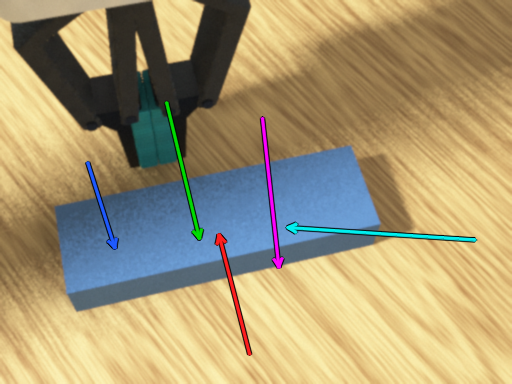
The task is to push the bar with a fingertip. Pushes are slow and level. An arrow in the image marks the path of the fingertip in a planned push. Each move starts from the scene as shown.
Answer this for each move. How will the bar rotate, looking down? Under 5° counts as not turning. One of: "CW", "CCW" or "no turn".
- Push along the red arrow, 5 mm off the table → no turn
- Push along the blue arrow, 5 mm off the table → CCW
